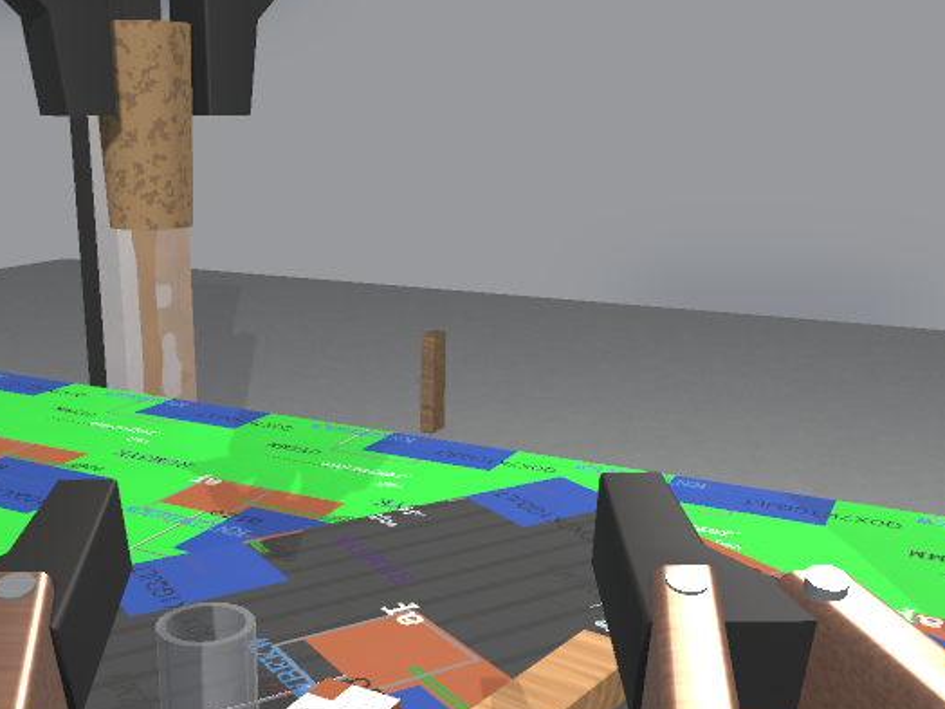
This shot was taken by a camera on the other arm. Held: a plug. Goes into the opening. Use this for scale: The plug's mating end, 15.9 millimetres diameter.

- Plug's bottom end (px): (151,226)
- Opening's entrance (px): (205,623)
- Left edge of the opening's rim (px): (165,626)
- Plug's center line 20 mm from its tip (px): (144,108)
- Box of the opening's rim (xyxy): [165, 605, 245, 641]
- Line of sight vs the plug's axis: 84°
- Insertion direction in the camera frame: [0.00, 0.96, 0.28]
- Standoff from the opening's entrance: 81.5 mm
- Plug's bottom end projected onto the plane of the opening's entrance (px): (175,641)
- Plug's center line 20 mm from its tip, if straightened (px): (144,108)
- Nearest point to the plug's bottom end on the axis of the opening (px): (186,221)

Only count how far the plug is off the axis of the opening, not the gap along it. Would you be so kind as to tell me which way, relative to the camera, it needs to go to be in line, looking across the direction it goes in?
Away from the camera

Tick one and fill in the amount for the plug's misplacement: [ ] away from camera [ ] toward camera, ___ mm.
Toward camera, 7.2 mm
